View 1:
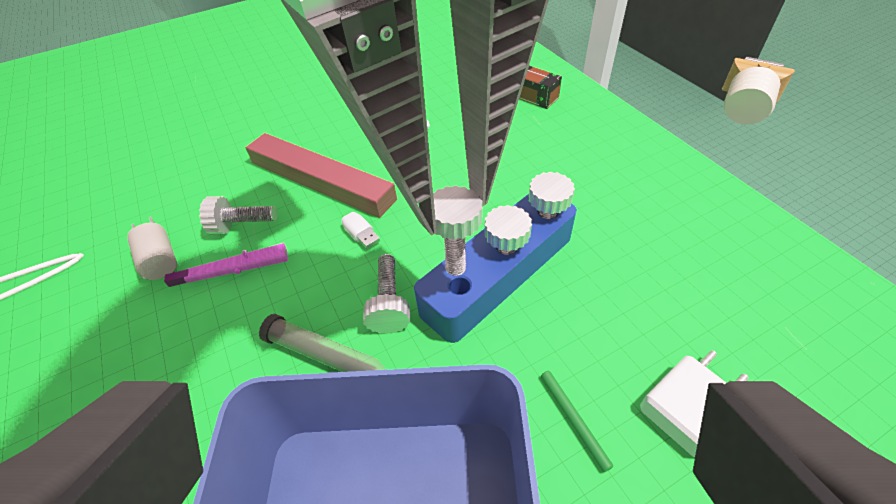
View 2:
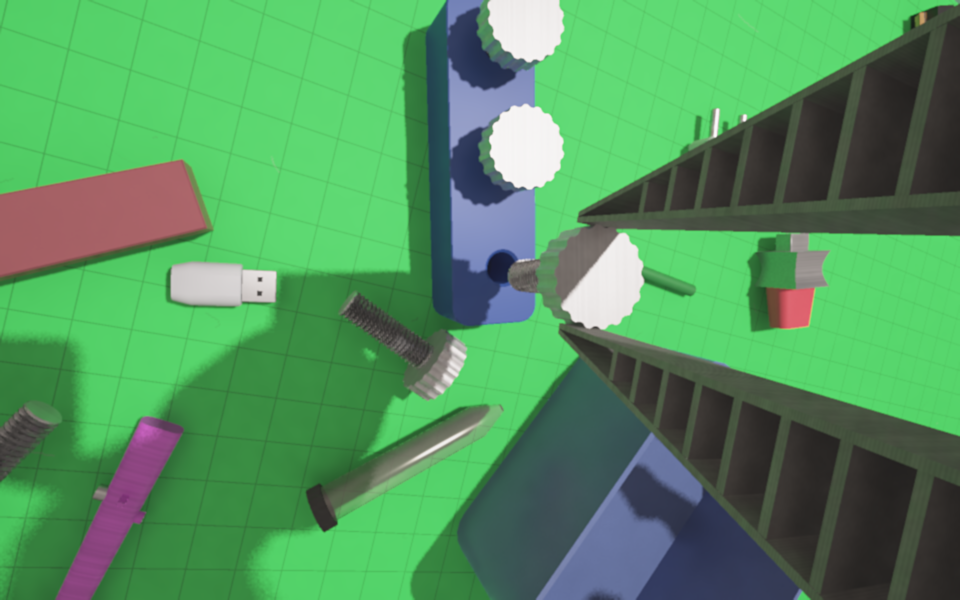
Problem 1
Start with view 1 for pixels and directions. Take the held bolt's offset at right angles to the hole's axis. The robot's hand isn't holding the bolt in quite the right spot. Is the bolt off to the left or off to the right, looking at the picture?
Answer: It's off to the left.

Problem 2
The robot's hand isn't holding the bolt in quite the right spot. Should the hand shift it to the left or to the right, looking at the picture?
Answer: It should shift it to the right.

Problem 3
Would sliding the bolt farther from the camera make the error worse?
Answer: No

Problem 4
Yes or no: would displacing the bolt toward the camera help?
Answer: No

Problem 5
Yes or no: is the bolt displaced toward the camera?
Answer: Yes

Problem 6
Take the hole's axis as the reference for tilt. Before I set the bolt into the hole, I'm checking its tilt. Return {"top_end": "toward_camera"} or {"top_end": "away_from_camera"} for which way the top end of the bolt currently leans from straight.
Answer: {"top_end": "away_from_camera"}

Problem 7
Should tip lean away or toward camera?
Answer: away

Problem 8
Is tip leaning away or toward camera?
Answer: toward

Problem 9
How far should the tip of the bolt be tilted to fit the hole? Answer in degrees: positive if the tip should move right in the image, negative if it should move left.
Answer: +2°

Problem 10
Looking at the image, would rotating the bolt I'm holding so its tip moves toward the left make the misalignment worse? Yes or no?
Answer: Yes

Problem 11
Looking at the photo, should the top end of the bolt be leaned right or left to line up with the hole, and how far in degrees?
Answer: Left, 2°
